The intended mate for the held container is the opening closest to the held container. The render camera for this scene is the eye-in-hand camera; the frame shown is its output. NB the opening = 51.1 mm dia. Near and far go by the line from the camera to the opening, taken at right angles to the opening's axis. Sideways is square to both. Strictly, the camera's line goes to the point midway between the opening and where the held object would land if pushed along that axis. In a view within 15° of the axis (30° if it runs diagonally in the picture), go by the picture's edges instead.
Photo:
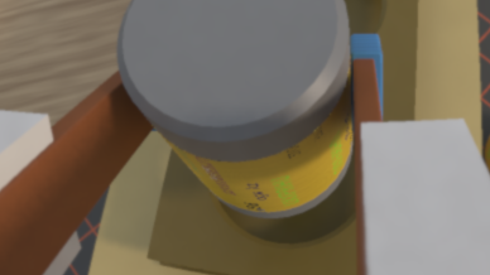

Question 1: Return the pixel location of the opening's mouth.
[289, 165]
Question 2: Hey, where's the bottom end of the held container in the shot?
[273, 143]
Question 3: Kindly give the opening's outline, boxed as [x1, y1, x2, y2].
[211, 95, 369, 243]
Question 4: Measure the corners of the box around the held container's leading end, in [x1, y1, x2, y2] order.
[203, 79, 345, 212]
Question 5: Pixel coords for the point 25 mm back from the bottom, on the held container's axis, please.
[259, 108]
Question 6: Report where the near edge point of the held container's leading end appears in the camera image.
[296, 208]
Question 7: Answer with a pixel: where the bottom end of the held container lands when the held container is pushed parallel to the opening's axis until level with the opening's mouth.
[281, 164]
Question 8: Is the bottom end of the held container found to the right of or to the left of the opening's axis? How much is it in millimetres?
2.3 mm left
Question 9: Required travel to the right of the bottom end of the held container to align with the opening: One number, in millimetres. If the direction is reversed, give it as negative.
2.3
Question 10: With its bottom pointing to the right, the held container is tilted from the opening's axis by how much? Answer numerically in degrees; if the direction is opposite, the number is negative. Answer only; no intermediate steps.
0.9
